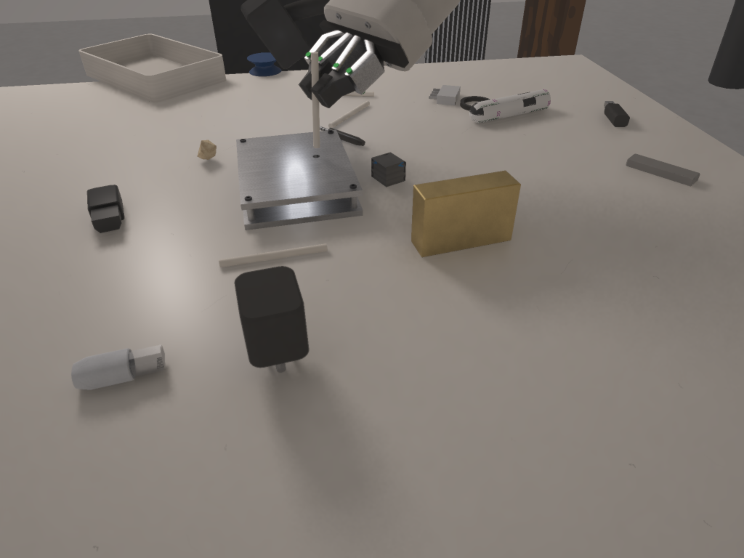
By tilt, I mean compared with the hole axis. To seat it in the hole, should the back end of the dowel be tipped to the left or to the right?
left
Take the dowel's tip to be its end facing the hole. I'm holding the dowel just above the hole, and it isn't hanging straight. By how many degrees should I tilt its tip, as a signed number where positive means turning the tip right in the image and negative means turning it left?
3°
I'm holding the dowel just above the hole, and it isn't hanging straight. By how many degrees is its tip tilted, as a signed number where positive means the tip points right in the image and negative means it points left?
-3°
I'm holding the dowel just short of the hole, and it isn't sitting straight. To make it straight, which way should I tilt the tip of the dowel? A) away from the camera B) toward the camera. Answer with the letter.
A
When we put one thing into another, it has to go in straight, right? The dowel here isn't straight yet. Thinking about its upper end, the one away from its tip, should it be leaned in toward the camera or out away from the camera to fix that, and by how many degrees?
In toward the camera, 3 degrees.
